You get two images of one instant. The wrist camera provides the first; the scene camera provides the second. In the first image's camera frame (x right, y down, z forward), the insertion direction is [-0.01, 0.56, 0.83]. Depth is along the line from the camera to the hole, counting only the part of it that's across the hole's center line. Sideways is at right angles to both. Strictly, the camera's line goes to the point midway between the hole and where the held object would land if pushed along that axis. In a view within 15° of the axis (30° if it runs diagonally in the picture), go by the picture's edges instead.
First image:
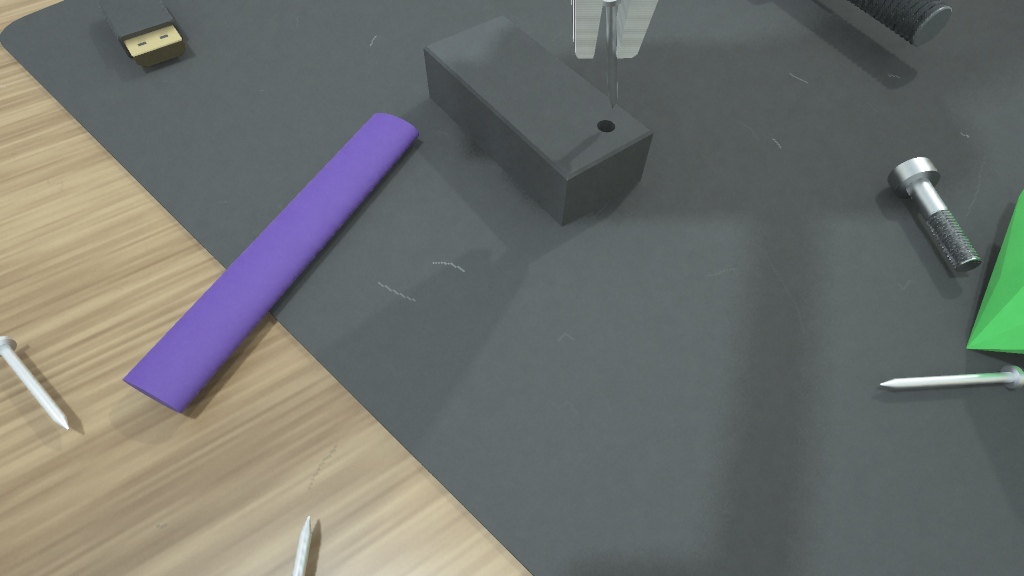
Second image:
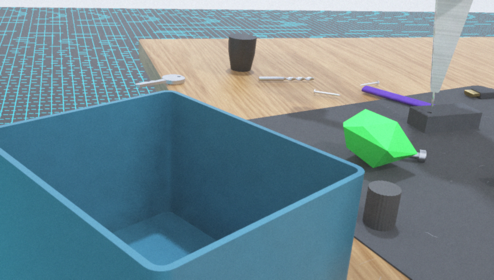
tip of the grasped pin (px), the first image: [612, 107]

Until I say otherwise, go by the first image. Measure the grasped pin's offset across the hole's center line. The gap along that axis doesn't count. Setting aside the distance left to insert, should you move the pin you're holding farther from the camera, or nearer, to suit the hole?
Nearer

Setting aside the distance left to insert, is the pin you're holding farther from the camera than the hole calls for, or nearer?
Farther
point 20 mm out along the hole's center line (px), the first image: [620, 46]
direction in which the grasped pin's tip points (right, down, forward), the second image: [-0.06, 0.97, 0.21]

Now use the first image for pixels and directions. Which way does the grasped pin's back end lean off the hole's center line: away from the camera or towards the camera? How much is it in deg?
towards, 5°

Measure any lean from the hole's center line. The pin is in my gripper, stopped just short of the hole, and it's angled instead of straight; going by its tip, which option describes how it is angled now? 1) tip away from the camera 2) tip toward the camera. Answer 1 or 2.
1

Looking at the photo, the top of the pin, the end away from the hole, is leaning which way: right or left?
left

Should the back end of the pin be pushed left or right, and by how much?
Right, 9°
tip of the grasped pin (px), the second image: [431, 108]
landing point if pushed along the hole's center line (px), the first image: [610, 123]
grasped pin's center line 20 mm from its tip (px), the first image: [611, 27]
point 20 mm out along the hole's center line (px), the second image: [434, 90]
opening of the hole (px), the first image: [606, 126]
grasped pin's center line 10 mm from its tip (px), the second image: [433, 96]
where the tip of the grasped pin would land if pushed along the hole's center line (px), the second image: [430, 113]
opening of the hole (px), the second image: [429, 112]

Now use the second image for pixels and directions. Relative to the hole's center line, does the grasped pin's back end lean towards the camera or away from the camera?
away

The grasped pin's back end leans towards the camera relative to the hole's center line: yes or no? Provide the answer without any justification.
no
